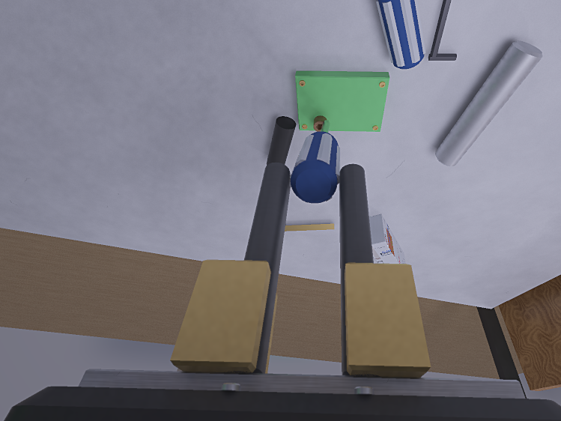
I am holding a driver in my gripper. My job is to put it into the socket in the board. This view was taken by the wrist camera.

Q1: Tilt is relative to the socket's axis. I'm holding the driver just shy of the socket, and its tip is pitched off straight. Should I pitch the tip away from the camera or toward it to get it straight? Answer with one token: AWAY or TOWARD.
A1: TOWARD
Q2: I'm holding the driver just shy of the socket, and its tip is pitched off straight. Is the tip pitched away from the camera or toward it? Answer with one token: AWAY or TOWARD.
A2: AWAY
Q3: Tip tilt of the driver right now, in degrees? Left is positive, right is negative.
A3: -3°
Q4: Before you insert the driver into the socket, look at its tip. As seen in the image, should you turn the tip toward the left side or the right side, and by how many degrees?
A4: The left side, 3 degrees
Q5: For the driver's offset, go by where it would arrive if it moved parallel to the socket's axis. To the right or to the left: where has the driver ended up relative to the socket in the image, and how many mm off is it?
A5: To the right, 5.4 mm
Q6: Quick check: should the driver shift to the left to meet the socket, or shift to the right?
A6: It should shift to the left.
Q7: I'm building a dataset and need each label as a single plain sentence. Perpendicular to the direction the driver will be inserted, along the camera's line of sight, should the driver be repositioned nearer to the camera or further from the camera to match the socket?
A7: It should be repositioned further from the camera.
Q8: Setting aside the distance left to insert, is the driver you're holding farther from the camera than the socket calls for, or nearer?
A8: Nearer
